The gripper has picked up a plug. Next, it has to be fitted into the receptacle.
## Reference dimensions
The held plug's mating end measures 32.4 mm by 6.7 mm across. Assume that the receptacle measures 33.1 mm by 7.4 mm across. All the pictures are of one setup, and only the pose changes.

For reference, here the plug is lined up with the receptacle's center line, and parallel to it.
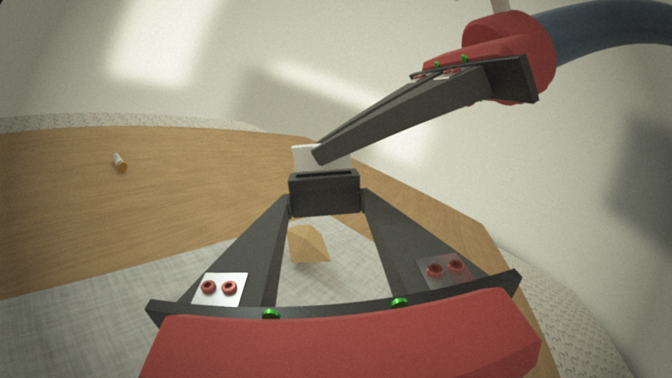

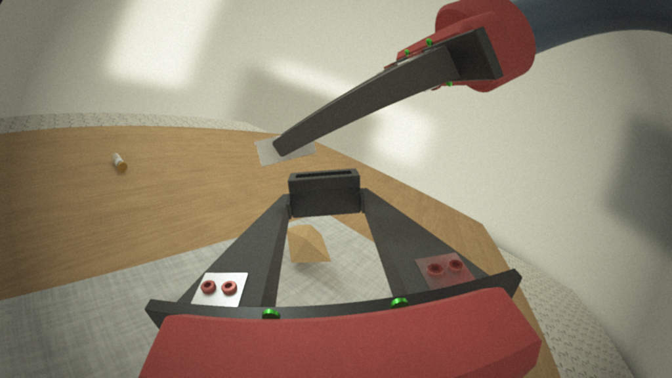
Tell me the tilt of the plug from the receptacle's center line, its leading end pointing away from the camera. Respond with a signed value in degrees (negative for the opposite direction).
-7

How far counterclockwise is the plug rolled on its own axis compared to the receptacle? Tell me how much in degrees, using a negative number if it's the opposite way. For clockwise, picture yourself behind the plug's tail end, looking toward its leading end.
18

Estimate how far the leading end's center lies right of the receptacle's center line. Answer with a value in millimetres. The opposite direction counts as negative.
-19.4

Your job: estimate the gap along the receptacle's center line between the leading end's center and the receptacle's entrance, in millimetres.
10.7 mm

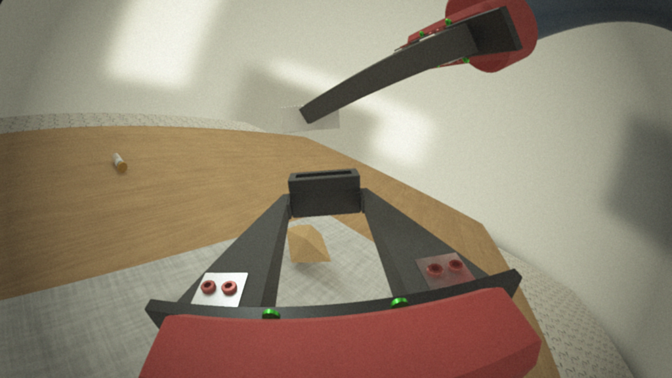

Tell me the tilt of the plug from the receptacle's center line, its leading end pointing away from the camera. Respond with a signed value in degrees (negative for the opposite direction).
0

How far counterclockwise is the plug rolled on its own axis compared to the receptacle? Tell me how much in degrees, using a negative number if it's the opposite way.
4

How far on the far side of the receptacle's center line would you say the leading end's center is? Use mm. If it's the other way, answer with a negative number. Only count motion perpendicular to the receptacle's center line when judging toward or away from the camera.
2.9

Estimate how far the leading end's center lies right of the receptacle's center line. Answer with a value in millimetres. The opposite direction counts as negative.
-5.1

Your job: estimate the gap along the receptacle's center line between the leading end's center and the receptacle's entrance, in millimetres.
26.2 mm
